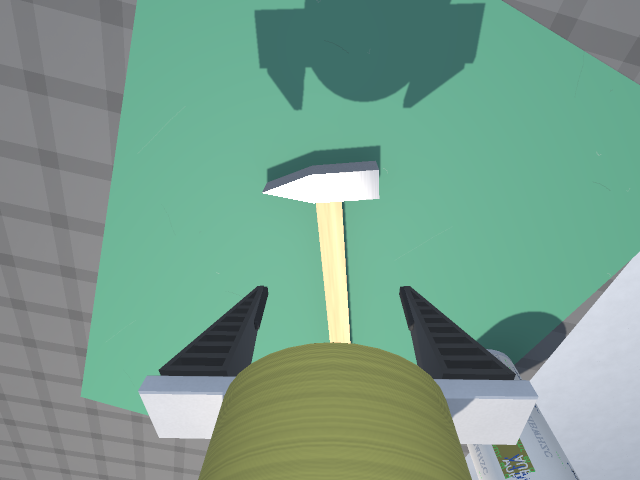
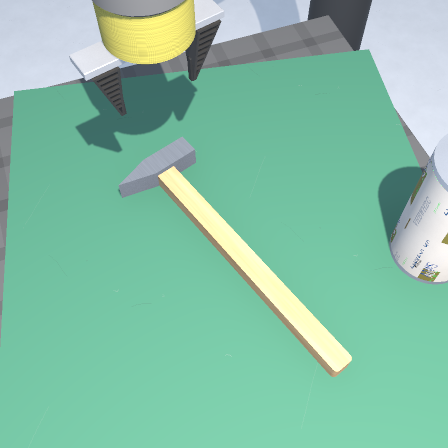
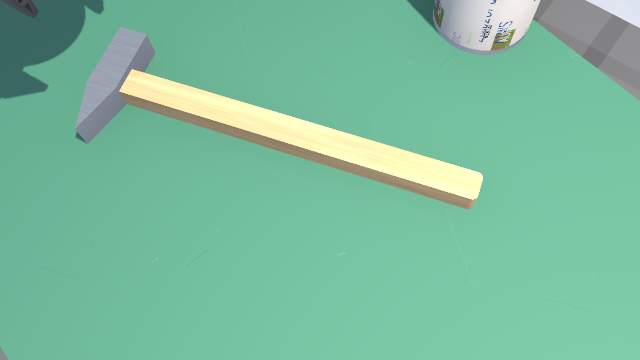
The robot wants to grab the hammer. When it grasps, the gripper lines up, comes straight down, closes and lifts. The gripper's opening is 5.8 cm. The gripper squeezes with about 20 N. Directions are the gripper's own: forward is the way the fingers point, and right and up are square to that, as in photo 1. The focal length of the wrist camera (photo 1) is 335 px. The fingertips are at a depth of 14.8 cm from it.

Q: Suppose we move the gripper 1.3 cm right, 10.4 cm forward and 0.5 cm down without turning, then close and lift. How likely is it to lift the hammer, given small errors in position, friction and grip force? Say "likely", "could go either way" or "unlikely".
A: likely

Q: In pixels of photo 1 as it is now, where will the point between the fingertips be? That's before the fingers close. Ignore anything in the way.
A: [350, 205]

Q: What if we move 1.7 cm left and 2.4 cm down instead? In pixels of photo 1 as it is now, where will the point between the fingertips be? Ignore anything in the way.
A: [298, 330]

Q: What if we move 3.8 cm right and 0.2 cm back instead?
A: [420, 292]

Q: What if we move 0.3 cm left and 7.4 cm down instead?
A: [328, 397]

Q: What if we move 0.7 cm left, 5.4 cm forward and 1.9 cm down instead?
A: [321, 260]
